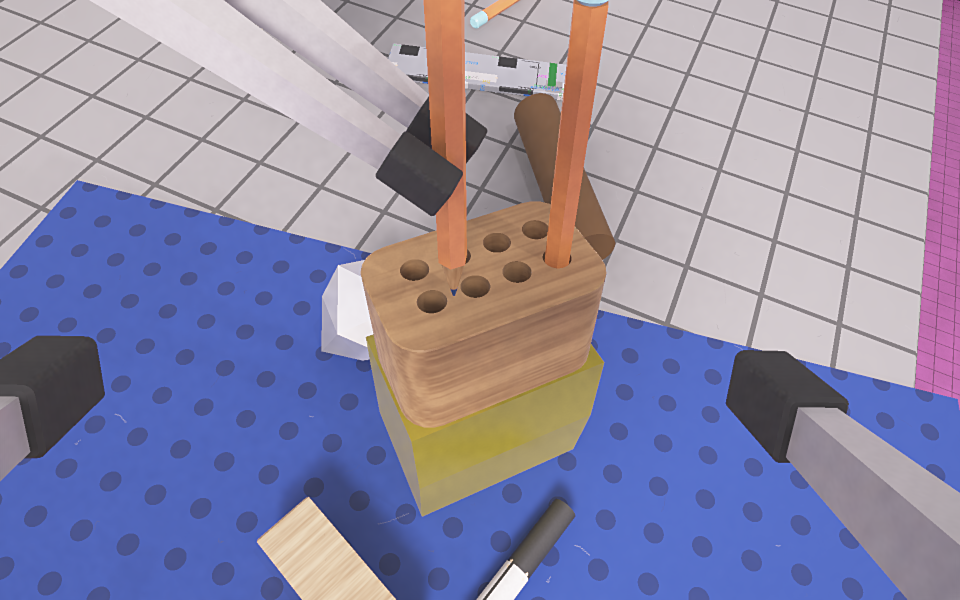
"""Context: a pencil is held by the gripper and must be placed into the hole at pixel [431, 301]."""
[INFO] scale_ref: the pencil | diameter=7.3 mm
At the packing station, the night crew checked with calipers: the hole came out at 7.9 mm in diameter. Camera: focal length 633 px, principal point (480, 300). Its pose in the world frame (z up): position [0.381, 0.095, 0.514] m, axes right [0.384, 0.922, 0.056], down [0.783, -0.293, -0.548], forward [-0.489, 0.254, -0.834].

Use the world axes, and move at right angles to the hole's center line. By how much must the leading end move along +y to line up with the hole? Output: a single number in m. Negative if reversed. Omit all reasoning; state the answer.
-0.0056
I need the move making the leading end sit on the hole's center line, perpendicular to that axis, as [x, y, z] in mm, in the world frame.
[-1.3, -5.6, -0.2]
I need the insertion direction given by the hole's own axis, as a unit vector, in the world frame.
[0.13, 0.01, -0.99]
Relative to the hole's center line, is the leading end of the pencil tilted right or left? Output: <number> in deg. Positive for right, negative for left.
-1
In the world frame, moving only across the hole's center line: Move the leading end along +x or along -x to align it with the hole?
-x
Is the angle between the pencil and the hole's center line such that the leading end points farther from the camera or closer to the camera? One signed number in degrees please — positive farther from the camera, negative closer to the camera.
-2
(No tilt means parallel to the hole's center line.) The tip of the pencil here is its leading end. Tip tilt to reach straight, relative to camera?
2° away from the camera.
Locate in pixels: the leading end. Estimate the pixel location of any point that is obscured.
(454, 295)
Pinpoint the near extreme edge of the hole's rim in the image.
(432, 313)
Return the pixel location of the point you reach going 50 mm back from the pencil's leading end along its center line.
(448, 123)
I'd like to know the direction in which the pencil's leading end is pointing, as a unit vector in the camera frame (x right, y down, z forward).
[-0.01, 0.67, 0.74]
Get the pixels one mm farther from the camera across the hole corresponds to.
3.0
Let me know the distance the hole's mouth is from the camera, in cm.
16.3 cm
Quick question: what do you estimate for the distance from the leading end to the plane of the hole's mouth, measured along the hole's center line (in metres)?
0.0014 m
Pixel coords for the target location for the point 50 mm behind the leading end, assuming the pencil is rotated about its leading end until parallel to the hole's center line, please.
(445, 128)
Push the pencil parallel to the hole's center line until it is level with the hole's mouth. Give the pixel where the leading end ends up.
(454, 298)
